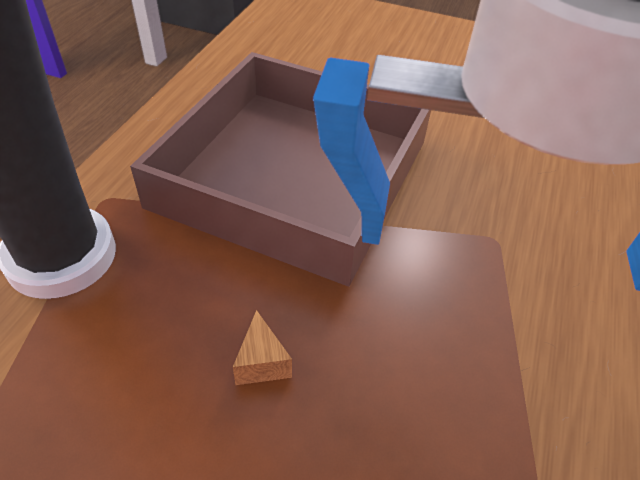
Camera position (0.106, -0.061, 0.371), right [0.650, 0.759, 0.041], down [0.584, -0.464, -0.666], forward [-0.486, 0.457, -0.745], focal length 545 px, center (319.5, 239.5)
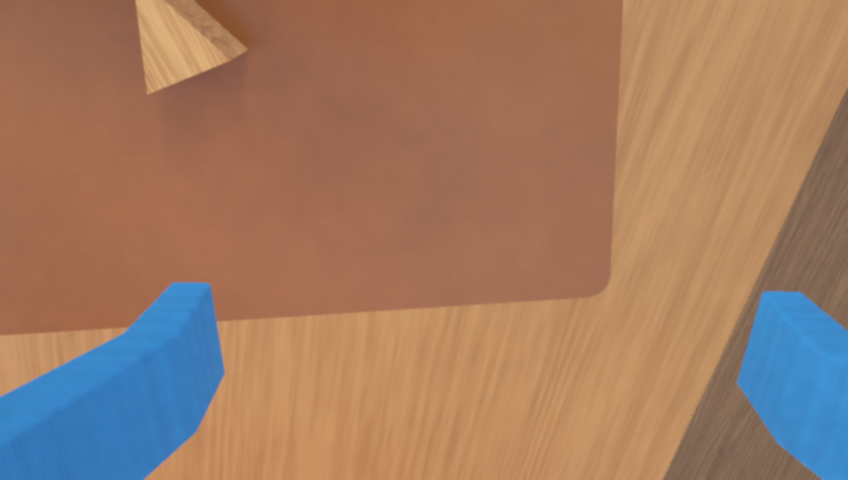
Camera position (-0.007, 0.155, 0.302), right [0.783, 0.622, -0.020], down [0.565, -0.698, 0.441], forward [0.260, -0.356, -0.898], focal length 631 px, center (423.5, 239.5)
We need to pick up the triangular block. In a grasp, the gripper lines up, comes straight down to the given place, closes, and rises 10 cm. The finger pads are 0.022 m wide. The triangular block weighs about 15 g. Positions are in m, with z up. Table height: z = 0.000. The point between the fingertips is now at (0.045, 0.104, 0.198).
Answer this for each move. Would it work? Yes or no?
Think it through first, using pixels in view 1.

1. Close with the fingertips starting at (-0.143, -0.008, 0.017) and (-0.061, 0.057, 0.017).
Open fingertips: (138, 327) and (274, 354)
Their height above the table: 0.017 m
Way in: a finger hits the triangular block at (271, 360).
Answer: No
